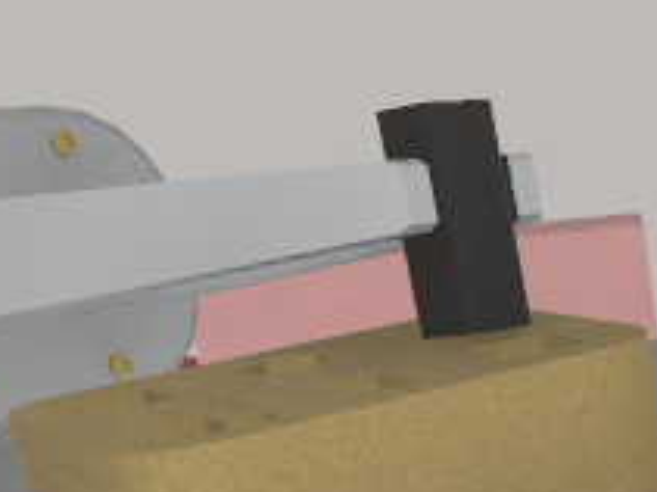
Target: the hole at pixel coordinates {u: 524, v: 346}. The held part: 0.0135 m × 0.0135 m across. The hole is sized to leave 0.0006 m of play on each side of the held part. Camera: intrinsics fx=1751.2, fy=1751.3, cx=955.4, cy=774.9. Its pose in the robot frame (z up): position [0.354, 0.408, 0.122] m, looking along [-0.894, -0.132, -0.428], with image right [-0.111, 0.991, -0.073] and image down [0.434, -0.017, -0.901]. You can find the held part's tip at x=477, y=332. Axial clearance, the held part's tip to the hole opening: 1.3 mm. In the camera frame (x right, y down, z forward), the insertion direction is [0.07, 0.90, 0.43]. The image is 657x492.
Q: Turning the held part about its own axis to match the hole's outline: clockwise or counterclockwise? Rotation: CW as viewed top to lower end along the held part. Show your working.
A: Across its lower end, its midline runs from x=444, y=337 to x=509, y=327
Matched to the hole, that would run from x=438, y=337 to x=515, y=326
So it's rolled about 13° counterclockwise
Answer: clockwise

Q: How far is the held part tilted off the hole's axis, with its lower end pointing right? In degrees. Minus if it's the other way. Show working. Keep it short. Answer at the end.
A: Lower end at x=477, y=332
30 mm back along its center line: x=437, y=128
If it were straight, that would be at x=439, y=128
The difference has a component of 1.6 px left
At about 6.87 px/mm, that's 1.6 / 6.87 = 0.2 mm
Its top leans asin(0.2 / 30) = 0° that way
Answer: 0

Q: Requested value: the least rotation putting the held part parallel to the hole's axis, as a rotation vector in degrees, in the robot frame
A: [-3, 7, 0]

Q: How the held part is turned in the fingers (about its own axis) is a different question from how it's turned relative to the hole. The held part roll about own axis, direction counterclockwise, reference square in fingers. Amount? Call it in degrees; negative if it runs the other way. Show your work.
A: Across its lower end, its midline runs from x=444, y=337 to x=509, y=327
Square in the fingers, that would run from x=444, y=337 to x=509, y=327
So it's rolled about 0°
Answer: 0

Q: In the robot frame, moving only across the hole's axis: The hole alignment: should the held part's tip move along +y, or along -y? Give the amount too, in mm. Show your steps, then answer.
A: Move right ≈ 6.7 mm, along [-0.37, 0.93, 0.00]
Move to the far side ≈ -9.6 mm, along [-0.93, -0.37, 0.00]
y: 6.7 × 0.93 + -9.6 × -0.37 = 9.8 mm
Answer: +y, 9.8 mm

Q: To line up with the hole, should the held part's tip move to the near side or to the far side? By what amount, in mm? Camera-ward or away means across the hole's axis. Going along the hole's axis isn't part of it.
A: Hard to tell from this view: probably between 12.0 mm to the near side and 1.0 mm to the near side. I'd look again from closer, or from another side.

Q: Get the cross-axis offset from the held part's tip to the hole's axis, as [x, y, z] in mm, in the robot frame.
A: [6.5, 9.7, 0.0]

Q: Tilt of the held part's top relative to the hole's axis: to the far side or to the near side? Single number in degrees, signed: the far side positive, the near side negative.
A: +8

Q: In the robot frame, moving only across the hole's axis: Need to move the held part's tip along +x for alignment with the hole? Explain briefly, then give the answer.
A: Move right ≈ 6.7 mm, along [-0.37, 0.93, 0.00]
Move to the far side ≈ -9.6 mm, along [-0.93, -0.37, 0.00]
x: 6.7 × -0.37 + -9.6 × -0.93 = 6.4 mm
Answer: yes
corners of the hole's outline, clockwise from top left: x=457, y=351, x=539, y=332, x=592, y=341, x=509, y=361
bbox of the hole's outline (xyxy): [457, 332, 592, 361]
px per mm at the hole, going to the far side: 1.2
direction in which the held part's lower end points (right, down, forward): [0.12, 0.95, 0.30]
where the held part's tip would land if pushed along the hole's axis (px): x=478, y=340
